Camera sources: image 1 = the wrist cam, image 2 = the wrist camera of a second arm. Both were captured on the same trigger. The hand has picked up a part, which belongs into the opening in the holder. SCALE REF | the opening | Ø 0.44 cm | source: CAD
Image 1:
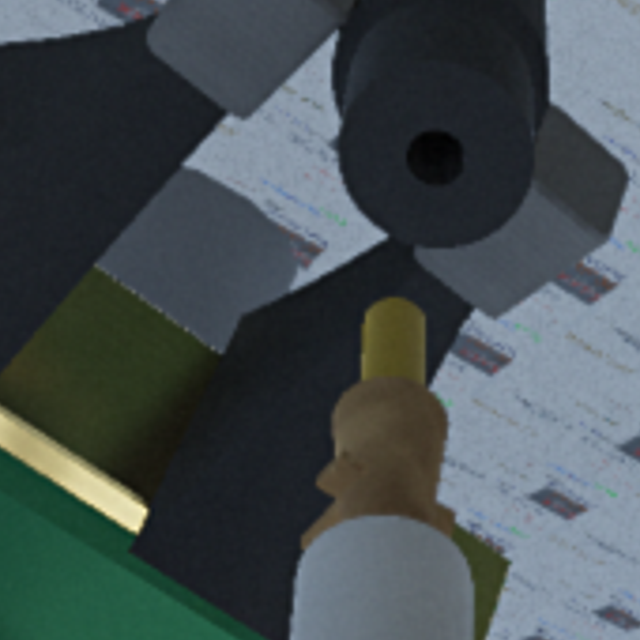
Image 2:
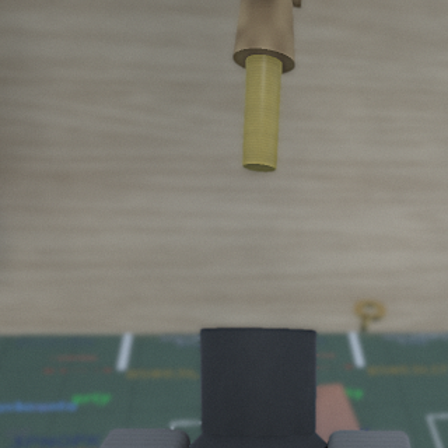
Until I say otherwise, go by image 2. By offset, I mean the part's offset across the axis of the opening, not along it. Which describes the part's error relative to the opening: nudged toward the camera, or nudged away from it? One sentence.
It's nudged toward the camera.
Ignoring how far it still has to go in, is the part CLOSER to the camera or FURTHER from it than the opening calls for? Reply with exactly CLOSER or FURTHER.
CLOSER
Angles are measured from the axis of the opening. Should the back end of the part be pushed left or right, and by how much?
Left, 3.0°
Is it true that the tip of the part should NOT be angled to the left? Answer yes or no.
yes
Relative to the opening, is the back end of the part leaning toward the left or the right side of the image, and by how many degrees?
Toward the right side, 3.0 degrees
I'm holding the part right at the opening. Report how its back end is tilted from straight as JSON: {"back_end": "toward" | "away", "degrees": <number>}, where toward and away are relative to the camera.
{"back_end": "toward", "degrees": 2.3}
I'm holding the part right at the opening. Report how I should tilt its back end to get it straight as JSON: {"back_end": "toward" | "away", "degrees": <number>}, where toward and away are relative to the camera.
{"back_end": "away", "degrees": 2.3}
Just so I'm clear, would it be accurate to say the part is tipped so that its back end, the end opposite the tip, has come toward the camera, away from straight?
Yes
